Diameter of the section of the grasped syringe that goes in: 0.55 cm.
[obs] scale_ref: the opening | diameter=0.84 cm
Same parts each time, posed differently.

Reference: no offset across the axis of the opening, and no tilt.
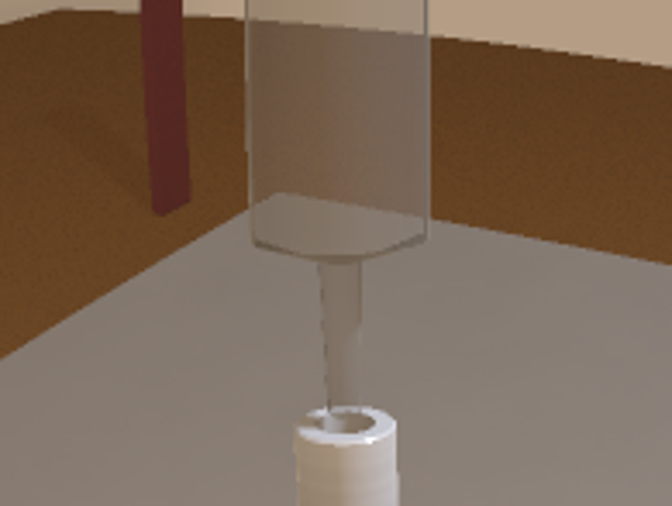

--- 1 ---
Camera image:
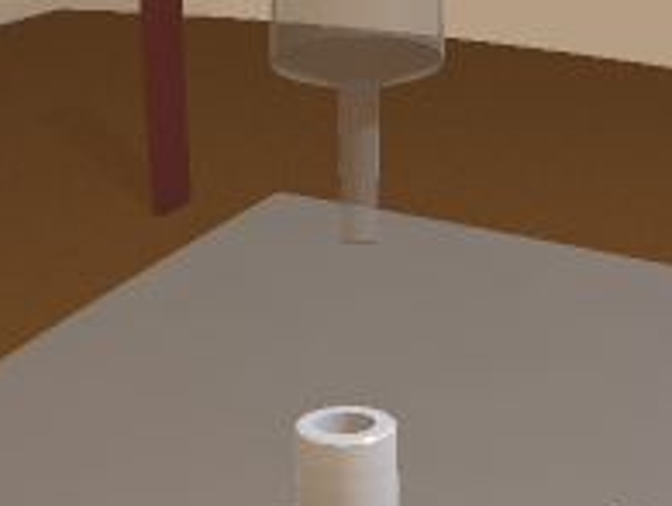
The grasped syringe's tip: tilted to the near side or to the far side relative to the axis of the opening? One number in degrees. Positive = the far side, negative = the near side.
-17
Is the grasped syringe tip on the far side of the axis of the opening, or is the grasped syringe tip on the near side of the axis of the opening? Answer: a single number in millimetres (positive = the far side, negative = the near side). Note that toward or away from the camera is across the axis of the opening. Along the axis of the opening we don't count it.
-0.8
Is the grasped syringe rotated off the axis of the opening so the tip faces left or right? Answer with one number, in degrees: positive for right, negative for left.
0

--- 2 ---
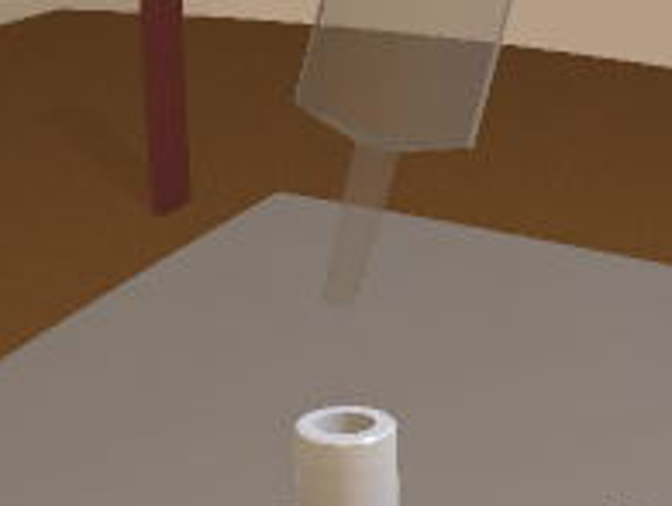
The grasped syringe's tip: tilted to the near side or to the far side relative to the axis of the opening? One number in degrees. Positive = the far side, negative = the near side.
2
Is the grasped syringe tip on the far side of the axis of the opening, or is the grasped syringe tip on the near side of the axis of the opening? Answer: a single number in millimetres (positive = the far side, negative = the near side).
-0.8
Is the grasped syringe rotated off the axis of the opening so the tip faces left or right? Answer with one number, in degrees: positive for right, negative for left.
-15

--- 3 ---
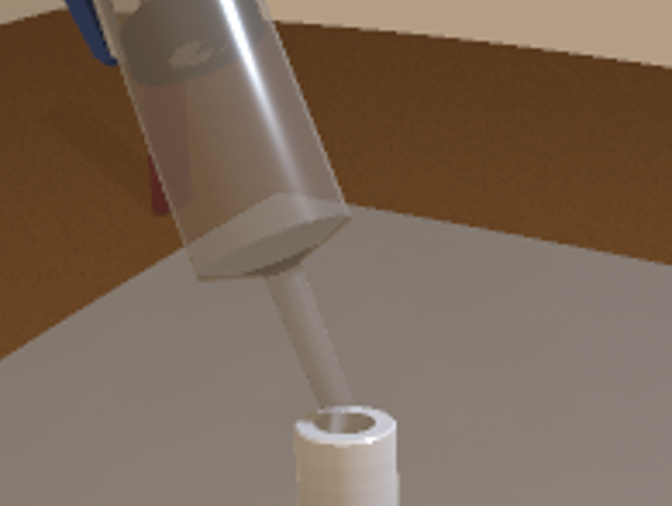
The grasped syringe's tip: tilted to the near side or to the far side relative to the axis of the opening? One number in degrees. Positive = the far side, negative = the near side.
-20
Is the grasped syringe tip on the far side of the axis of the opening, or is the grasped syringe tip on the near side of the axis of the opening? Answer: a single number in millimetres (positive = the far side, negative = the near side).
1.3
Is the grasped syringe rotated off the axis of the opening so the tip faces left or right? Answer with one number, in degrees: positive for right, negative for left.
20

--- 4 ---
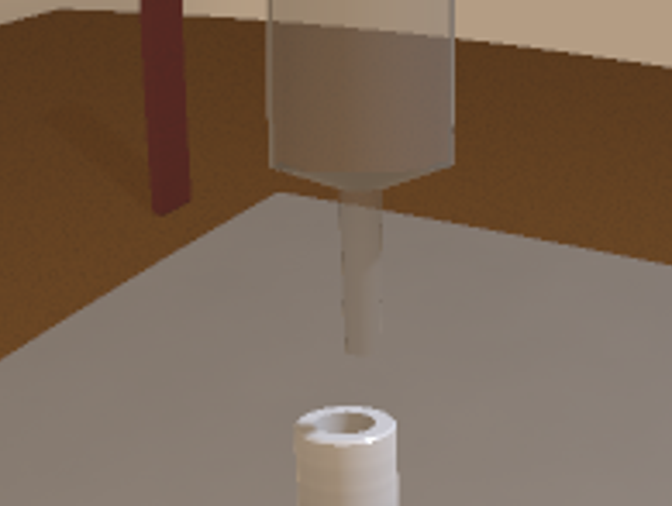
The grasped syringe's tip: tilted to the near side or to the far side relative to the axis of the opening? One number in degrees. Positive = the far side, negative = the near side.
-2
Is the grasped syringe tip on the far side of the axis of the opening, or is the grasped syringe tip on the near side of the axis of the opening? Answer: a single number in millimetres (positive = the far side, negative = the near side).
-3.5
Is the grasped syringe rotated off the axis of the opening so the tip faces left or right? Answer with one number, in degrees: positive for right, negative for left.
-1

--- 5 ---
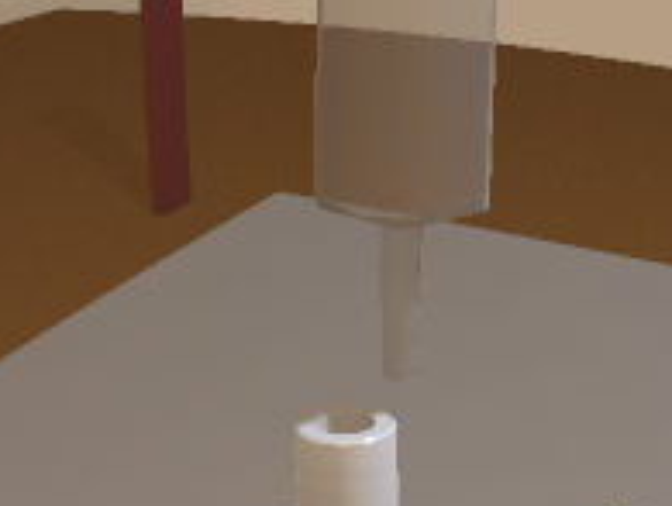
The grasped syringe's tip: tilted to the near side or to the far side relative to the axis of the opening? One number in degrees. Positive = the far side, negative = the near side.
0
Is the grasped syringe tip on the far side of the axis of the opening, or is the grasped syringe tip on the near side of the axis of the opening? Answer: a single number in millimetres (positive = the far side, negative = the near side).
4.1
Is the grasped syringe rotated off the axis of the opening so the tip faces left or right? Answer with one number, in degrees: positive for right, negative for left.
-2
